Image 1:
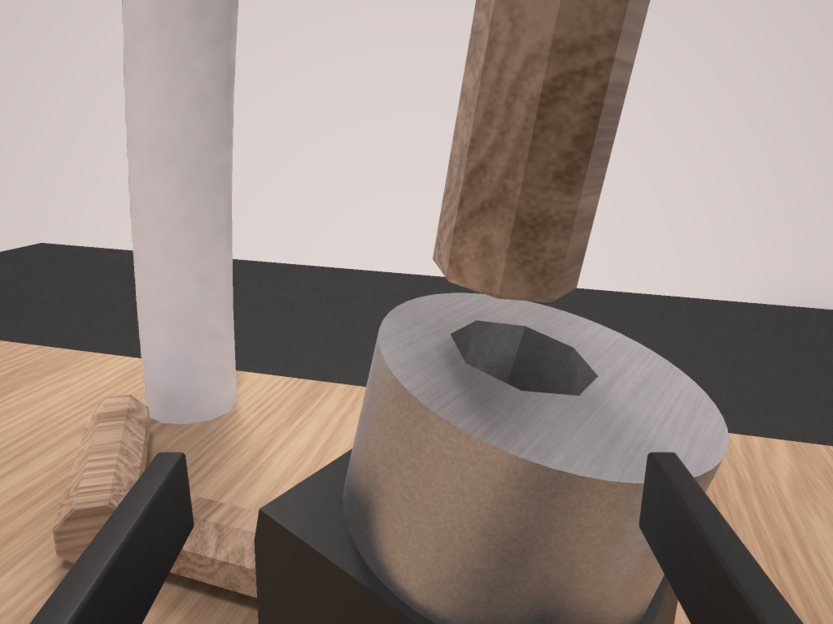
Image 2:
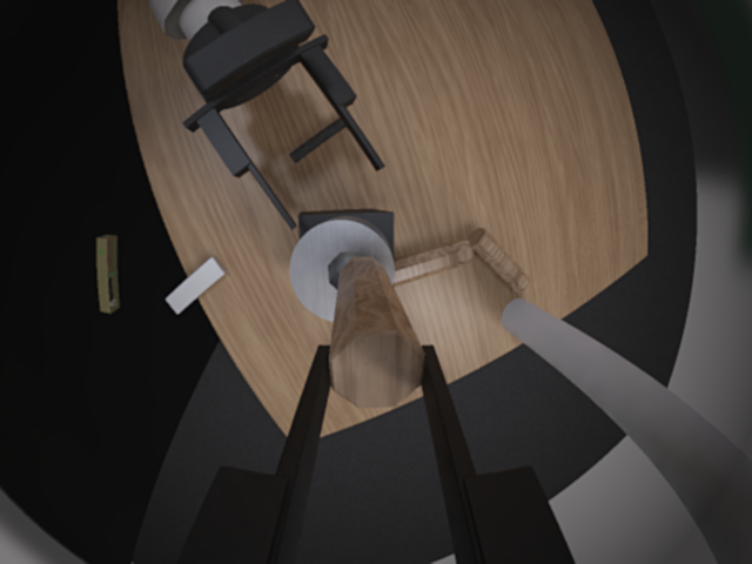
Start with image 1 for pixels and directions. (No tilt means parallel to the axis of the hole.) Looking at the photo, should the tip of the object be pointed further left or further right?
It should be pointed further left.

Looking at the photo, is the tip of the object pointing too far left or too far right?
It's pointing too far right.

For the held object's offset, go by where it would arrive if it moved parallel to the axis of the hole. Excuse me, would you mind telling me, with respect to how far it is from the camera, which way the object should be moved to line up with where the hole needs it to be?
Nearer the camera

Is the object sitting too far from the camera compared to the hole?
Yes

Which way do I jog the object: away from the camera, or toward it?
toward

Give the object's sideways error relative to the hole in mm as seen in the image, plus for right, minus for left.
-9.5 mm

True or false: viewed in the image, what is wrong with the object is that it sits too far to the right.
False
